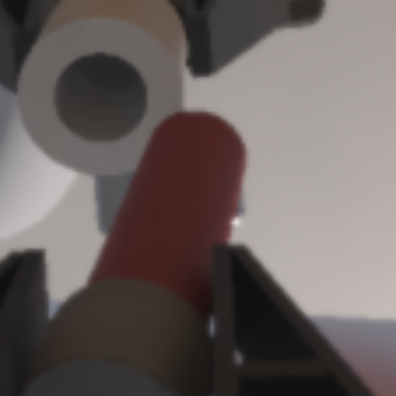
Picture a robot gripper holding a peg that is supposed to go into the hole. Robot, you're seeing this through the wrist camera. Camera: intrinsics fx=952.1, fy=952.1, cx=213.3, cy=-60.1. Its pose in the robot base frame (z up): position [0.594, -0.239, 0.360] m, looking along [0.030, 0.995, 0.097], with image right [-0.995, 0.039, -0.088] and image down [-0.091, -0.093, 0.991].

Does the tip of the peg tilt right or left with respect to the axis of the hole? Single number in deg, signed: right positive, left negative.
8
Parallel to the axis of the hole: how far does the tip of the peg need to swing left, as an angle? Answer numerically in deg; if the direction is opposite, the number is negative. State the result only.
8
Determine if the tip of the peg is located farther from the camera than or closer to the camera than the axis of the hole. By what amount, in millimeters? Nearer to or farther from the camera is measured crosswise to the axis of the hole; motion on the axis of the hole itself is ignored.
farther, 1.2 mm
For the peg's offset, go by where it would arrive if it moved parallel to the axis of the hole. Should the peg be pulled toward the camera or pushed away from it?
pulled
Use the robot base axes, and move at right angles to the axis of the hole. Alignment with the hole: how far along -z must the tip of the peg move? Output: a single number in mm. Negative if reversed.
2.1
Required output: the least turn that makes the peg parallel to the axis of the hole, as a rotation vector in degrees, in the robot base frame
[6, -1, -8]
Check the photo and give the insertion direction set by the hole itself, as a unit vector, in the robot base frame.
[0.06, 0.99, -0.10]
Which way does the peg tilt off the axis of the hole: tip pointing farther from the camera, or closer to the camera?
closer
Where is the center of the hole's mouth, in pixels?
x=100, y=98
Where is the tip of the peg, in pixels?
x=199, y=149
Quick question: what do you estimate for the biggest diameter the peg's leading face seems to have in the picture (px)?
74 px
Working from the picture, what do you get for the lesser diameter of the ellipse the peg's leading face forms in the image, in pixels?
65 px
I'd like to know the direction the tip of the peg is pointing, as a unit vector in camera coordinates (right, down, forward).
[0.15, -0.28, 0.95]
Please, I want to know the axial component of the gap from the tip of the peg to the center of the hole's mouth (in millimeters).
11.6 mm
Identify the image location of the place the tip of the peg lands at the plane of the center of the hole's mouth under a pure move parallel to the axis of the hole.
x=199, y=118
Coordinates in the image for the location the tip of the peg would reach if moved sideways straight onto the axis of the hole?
x=92, y=127
